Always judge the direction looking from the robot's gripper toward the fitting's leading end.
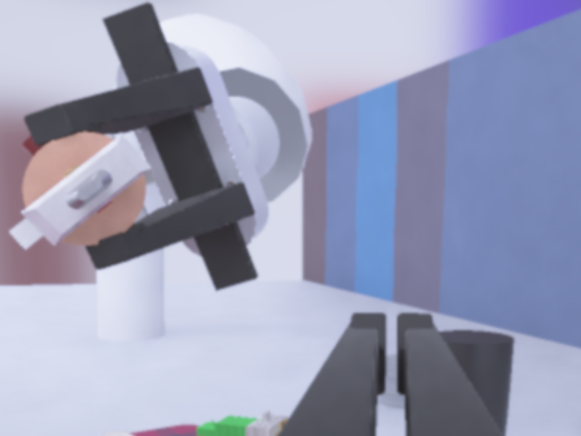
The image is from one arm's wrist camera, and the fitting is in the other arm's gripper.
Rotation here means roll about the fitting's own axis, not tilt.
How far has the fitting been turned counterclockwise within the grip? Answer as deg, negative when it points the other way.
-19
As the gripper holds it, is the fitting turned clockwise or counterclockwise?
Clockwise
